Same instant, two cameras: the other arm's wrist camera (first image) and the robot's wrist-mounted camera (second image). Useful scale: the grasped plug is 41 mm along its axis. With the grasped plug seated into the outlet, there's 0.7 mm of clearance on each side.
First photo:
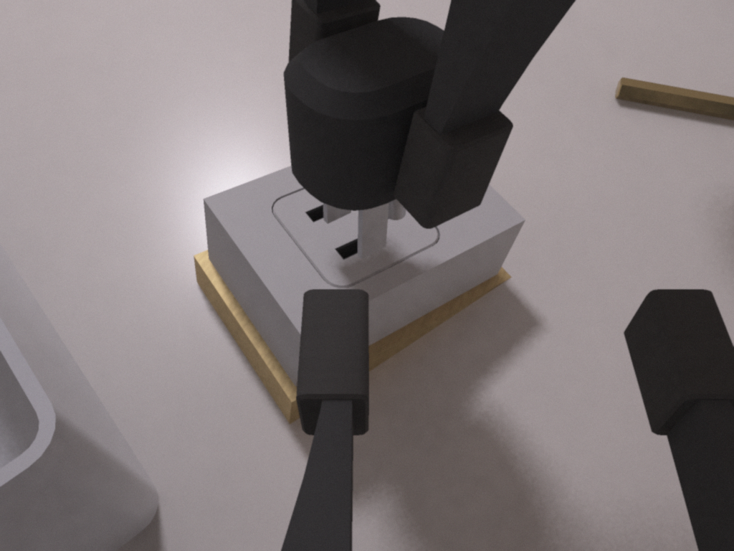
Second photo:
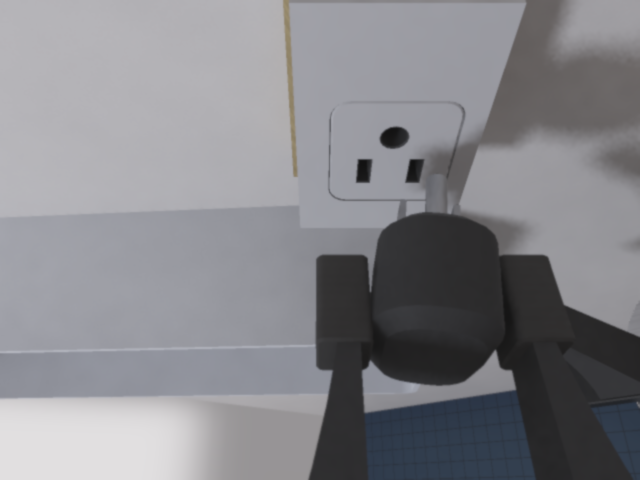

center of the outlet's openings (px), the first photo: [356, 220]
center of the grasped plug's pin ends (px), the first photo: [373, 224]
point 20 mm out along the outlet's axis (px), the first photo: [368, 159]
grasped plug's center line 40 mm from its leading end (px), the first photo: [380, 56]
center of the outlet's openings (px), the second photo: [391, 156]
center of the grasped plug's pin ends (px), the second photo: [431, 195]
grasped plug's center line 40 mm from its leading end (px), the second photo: [429, 355]
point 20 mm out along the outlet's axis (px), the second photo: [399, 220]
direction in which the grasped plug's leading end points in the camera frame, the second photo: [0.13, -0.82, 0.56]
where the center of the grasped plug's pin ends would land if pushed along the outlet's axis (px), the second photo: [426, 166]
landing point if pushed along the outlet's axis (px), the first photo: [367, 252]
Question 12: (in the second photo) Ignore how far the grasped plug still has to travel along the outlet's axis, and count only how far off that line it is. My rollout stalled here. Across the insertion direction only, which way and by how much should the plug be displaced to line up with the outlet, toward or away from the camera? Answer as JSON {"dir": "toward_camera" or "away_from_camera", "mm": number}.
{"dir": "toward_camera", "mm": 5}
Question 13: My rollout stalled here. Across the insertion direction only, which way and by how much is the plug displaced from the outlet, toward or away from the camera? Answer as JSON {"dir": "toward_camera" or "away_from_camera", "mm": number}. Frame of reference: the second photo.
{"dir": "away_from_camera", "mm": 5}
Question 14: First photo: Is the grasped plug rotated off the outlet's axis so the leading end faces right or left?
right
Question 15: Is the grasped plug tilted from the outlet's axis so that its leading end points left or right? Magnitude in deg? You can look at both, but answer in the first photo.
right, 7°
